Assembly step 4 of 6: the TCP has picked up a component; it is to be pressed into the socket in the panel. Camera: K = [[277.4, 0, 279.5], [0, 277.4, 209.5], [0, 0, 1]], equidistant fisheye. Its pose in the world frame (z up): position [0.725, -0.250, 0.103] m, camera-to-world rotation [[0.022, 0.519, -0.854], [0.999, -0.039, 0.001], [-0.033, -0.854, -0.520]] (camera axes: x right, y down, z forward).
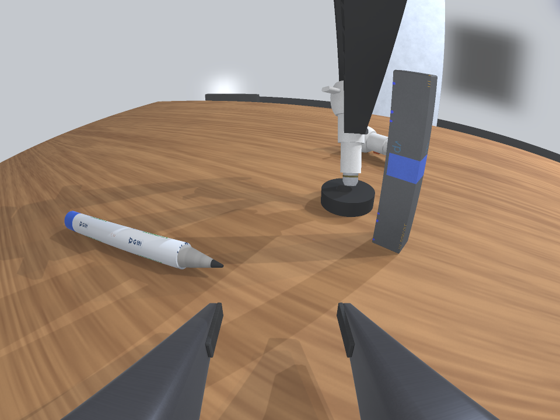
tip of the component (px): [350, 185]
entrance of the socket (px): [344, 188]
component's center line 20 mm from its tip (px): [350, 157]
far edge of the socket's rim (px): [344, 185]
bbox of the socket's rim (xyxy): [336, 185, 351, 192]
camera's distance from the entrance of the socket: 20.5 cm
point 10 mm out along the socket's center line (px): [345, 176]
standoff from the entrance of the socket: 3 mm
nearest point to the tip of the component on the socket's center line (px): [344, 185]
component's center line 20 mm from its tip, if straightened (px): [352, 159]
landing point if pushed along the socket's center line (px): [349, 188]

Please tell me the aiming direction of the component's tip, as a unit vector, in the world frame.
[0.36, -0.04, -0.93]

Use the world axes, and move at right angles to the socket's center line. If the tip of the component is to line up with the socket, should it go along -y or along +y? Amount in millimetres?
4 mm -y

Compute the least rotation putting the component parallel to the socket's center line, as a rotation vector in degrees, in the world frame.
[3, 21, 0]

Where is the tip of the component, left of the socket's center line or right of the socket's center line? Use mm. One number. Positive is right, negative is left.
4

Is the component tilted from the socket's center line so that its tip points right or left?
right

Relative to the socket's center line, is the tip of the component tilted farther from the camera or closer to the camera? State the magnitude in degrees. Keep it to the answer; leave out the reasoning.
21° closer
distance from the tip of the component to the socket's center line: 4 mm
